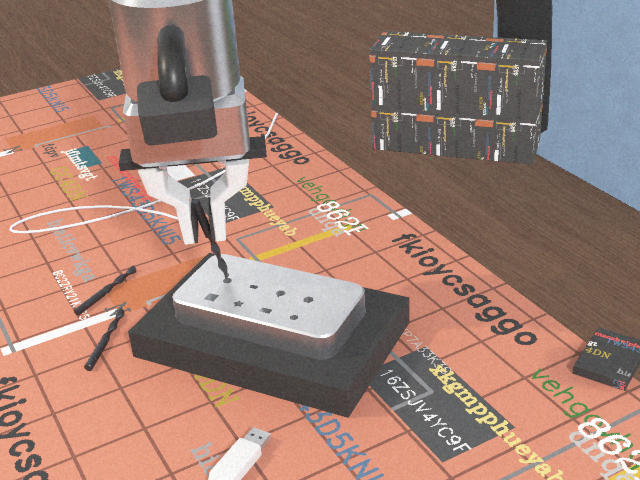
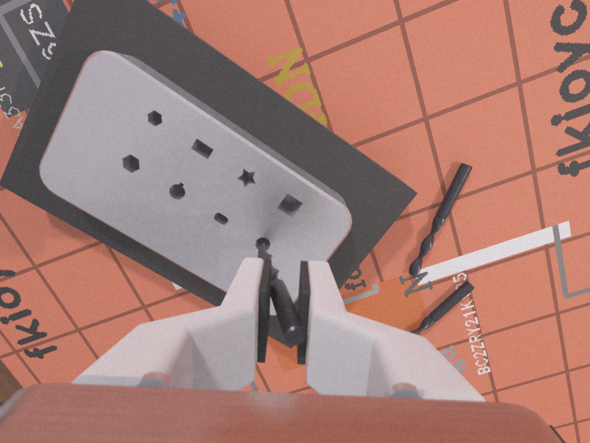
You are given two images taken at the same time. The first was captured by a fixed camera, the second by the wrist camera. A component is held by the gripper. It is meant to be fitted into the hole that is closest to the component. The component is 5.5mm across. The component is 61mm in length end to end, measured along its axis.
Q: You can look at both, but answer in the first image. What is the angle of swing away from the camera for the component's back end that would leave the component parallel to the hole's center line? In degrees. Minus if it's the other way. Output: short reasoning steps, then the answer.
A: Leading end at (226, 276)
50 mm back along its center line: (201, 215)
If it were straight, that would be at (218, 209)
The difference has a component of 2.0 px towards the camera
At about 0.8 px/mm, that's 2.0 / 0.8 = 2.5 mm
Its back end leans asin(2.5 / 50) = 3° that way, so its leading end points away from the camera
=> 3

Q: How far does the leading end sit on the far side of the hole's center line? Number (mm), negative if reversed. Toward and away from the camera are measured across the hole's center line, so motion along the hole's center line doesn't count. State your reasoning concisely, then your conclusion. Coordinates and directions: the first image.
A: The first image: leading end at (226, 276), hole at (227, 280)
The second image: leading end at (262, 248), hole at (262, 244)
Let g be the gap along the axis, d the offset away from the first image's camera, and s the offset to the right in the first image
s ≈ 0.1 mm
In the first image it looks 2.9 mm out along the axis: 0.83 g + 0.56 d = 2.9
In the second image it looks 1.8 mm out along the axis: 0.4 g + 0.89 d + 0.21 s = 1.8
Solving: g = 3.1 mm, d = 0.6 mm
=> 0.6

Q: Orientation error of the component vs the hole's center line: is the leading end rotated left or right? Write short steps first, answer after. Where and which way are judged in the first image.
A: Leading end at (226, 276)
50 mm back along its center line: (201, 215)
If it were straight, that would be at (218, 209)
The difference has a component of 17.5 px left
At about 1.62 px/mm, that's 17.5 / 1.62 = 10.8 mm
Its back end leans asin(10.8 / 50) = 12° that way, so its leading end points right
=> Right
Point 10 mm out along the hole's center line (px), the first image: (225, 267)
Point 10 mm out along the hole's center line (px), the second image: (260, 254)
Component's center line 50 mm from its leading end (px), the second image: (286, 312)
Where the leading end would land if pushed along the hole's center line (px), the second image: (262, 246)
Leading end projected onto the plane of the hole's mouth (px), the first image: (227, 280)
